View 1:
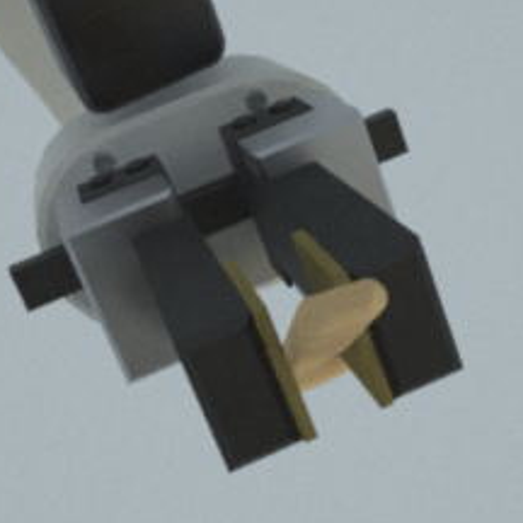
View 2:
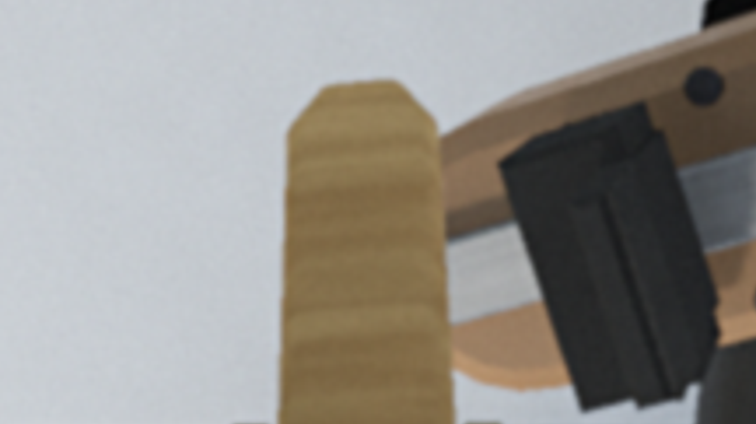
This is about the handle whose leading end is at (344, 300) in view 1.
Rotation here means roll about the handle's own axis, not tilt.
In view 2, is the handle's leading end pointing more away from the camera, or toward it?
Away
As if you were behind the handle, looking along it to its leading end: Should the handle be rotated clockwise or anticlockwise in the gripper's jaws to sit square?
Clockwise
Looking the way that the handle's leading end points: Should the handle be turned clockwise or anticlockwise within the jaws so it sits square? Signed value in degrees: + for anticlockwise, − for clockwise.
-5
